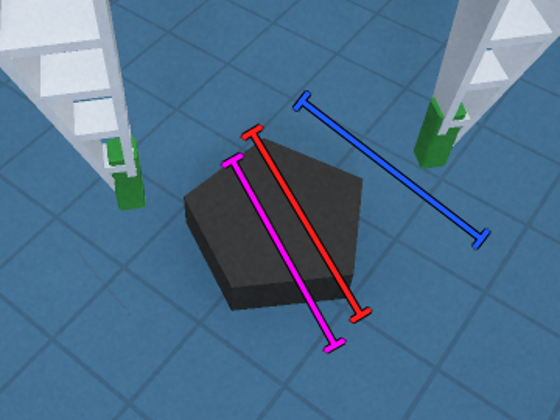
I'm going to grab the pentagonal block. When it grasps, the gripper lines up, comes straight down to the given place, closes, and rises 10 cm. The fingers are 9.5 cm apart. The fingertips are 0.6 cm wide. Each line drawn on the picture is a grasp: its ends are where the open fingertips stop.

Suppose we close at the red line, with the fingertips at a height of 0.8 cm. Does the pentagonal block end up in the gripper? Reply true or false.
true
